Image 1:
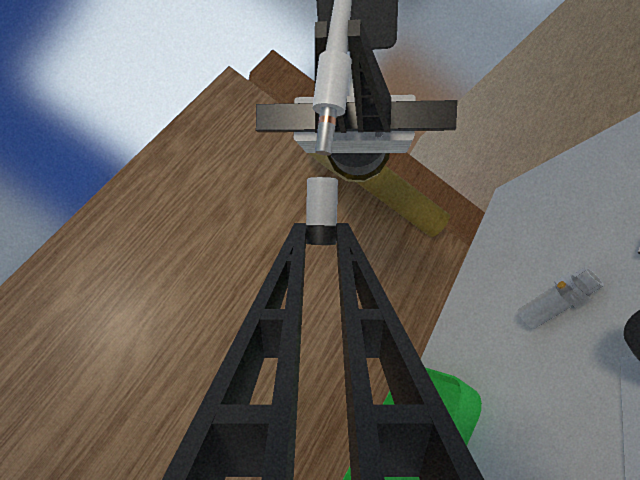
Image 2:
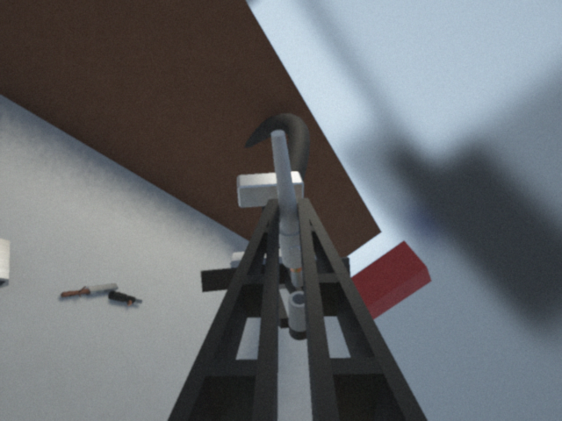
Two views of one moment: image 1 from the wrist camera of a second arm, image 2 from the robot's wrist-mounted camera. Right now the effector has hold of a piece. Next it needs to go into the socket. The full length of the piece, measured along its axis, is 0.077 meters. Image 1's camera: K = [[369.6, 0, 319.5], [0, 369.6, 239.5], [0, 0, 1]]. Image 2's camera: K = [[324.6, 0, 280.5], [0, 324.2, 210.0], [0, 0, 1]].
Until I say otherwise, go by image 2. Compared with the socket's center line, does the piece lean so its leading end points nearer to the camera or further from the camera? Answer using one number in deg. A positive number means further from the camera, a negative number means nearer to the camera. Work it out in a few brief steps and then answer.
Leading end at [298, 282]
50 mm back along its center line: [286, 197]
If it were straight, that would be at [298, 189]
The difference has a component of 6.0 px nearer to the camera
At about 1.17 px/mm, that's 6.0 / 1.17 = 5.1 mm
Its tail end leans asin(5.1 / 50) = 6° that way, so its leading end points further from the camera
Final answer: 6
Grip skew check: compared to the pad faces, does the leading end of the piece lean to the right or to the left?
Right
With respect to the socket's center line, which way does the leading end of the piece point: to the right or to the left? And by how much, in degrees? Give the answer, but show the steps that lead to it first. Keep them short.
Leading end at [298, 282]
50 mm back along its center line: [286, 197]
If it were straight, that would be at [298, 189]
The difference has a component of 11.2 px to the left
At about 2.52 px/mm, that's 11.2 / 2.52 = 4.4 mm
Its tail end leans asin(4.4 / 50) = 5° that way, so its leading end points to the right
Final answer: 5 deg right
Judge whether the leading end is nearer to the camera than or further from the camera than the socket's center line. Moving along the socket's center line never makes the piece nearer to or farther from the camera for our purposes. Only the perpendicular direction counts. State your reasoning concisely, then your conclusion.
Image 2: leading end at [298, 282], socket at [299, 298]
Image 1: leading end at [323, 153], socket at [322, 178]
Let g be the gap along the axis, d the offset away from image 2's camera, and s the offset to the right in image 2
s ≈ -0.3 mm
In image 2 it looks 7.7 mm out along the axis: 0.7 g + 0.72 d = 7.7
In image 1 it looks 9.1 mm out along the axis: 0.99 g + 0.11 d - 0.02 s = 9.1
Solving: g = 9.0 mm, d = 2.0 mm
Final answer: Further
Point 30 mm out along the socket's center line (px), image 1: [324, 95]
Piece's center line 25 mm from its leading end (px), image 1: [331, 85]
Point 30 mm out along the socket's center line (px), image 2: [299, 250]
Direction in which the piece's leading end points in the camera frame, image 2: [0.13, 0.80, 0.59]
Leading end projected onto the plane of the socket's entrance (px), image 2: [298, 296]
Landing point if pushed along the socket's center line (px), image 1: [322, 178]
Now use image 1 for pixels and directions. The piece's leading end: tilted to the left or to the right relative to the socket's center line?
Left
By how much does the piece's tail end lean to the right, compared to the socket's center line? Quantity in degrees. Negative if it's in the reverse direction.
6
